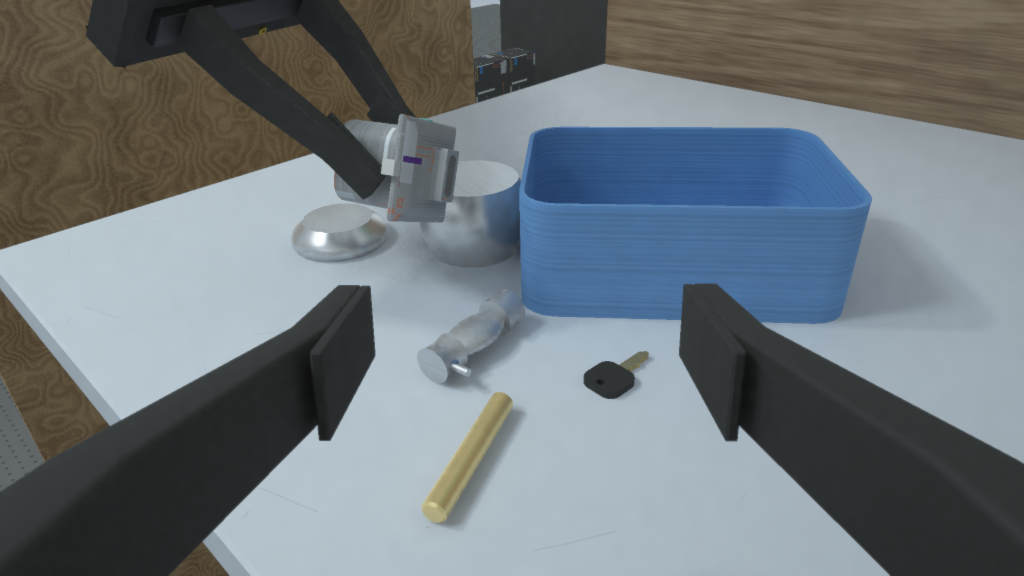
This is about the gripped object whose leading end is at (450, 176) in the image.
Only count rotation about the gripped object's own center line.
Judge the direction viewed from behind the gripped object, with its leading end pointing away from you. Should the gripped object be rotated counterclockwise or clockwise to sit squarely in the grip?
clockwise

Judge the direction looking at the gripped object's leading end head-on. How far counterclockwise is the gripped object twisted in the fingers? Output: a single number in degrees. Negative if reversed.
-24

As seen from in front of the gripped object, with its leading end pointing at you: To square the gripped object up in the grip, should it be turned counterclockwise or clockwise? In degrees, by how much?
counterclockwise, 24°
